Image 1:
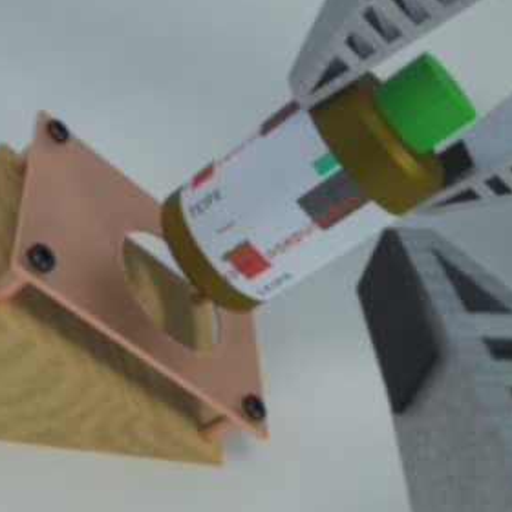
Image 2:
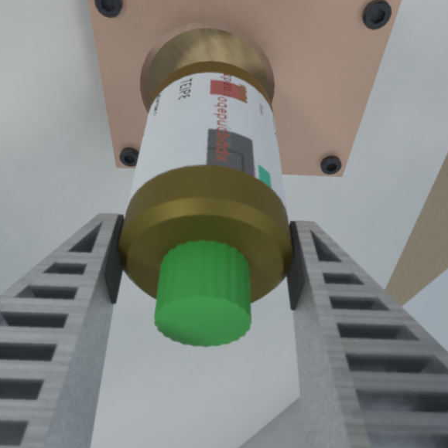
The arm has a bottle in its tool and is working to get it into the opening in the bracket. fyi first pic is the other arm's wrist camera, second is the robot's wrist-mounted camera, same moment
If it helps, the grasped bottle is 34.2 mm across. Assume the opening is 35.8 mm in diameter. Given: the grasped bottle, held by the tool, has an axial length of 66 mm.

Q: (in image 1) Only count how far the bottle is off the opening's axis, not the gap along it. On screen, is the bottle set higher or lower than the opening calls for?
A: higher
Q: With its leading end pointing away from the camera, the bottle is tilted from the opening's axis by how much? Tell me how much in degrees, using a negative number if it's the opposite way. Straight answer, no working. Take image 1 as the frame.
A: -0.1
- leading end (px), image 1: (204, 256)
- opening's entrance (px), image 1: (175, 287)
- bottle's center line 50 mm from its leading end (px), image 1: (381, 132)
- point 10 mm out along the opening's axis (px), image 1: (205, 266)
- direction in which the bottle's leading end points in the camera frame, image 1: [-0.65, 0.53, 0.55]
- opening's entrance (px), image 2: (207, 92)
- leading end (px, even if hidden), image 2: (211, 117)
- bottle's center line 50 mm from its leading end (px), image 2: (205, 252)
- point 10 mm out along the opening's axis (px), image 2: (206, 109)
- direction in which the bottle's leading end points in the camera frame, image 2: [0.02, -0.74, 0.67]
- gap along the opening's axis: 11.1 mm
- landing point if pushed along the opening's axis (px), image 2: (212, 97)
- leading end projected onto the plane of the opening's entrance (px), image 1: (171, 279)
